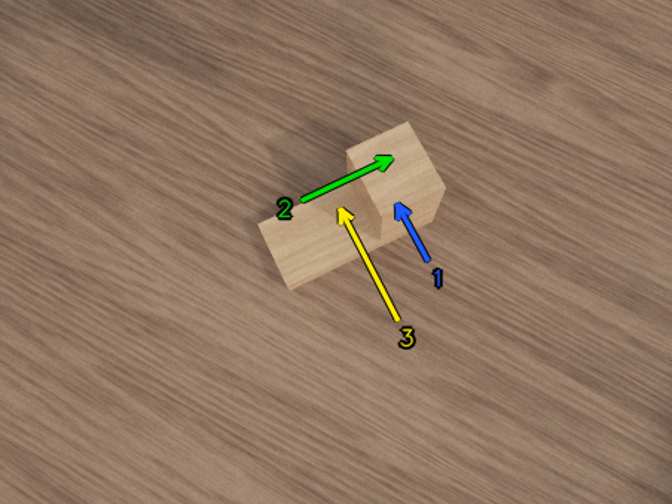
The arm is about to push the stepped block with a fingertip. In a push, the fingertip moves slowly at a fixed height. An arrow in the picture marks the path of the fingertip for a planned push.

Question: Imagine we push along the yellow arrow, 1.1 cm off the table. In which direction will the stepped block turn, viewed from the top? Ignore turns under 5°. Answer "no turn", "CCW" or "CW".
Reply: CW

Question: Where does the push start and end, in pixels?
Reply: From [397, 319] to [340, 209]
